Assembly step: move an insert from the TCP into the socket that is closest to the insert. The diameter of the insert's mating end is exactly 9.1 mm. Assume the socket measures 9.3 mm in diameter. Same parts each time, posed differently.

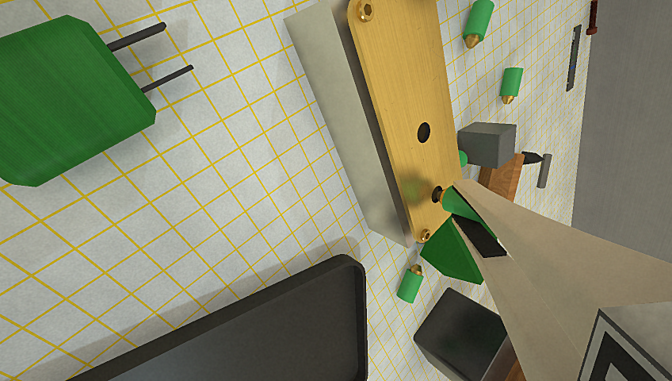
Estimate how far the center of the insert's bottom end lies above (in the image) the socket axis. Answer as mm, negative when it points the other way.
0.0
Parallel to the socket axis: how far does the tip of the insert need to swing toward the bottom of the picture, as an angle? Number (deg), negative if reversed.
0
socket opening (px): [437, 194]

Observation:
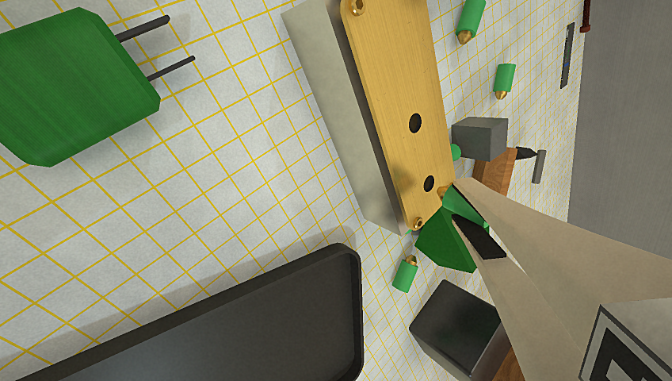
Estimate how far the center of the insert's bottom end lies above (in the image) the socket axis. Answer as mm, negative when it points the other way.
-1.8
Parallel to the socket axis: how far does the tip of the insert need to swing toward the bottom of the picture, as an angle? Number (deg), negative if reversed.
9
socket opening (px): [429, 183]

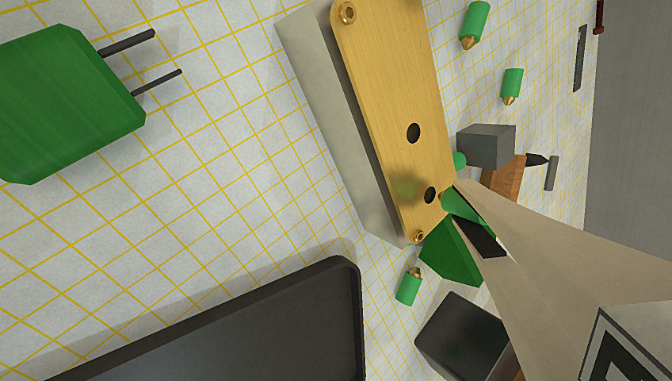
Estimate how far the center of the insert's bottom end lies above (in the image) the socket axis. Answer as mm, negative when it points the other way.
1.3
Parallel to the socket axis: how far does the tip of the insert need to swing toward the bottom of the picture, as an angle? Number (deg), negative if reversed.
1
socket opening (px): [429, 195]

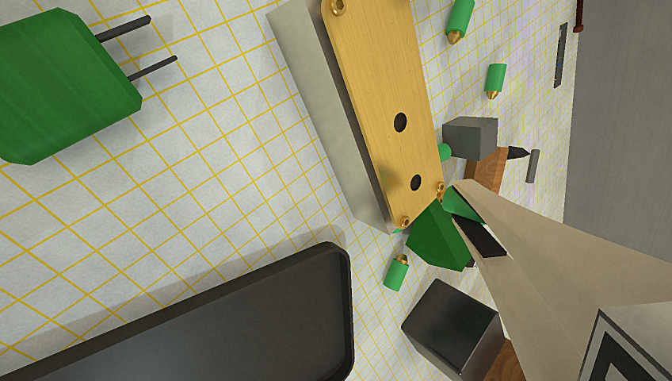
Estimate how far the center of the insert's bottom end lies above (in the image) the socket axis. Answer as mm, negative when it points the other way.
-2.9
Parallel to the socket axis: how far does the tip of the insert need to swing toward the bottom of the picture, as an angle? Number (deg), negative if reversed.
0
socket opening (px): [415, 182]

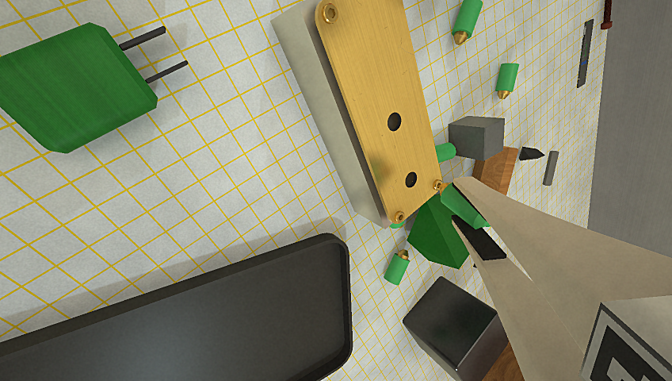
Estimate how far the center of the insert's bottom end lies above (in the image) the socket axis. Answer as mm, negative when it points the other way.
1.9
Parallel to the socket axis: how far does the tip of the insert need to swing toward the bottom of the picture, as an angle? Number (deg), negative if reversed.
16
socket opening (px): [411, 179]

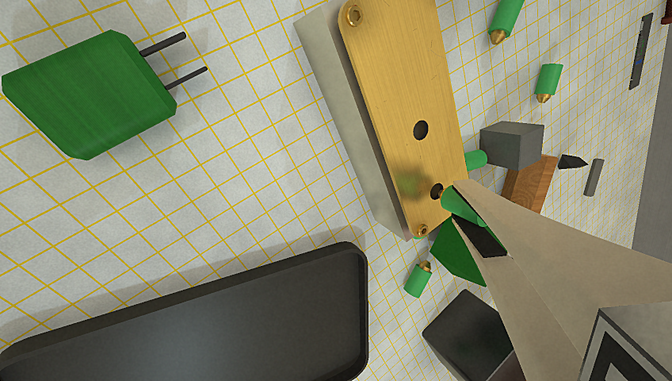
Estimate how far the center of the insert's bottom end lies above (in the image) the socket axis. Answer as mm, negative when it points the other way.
0.0
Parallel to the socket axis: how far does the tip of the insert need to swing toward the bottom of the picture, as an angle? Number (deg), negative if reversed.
1
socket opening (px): [436, 191]

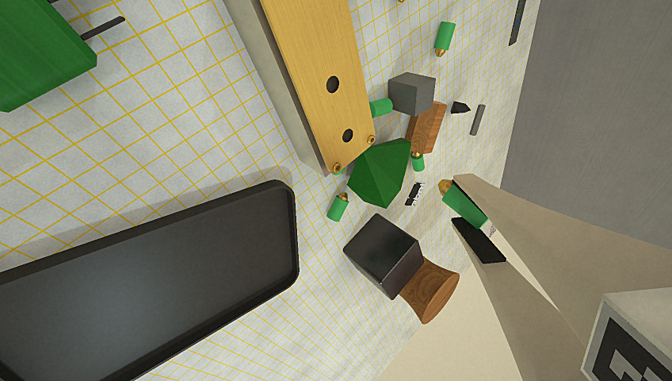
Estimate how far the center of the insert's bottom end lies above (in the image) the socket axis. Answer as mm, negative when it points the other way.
-1.0
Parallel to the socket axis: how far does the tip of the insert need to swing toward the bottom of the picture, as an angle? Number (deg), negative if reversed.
12
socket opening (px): [347, 135]
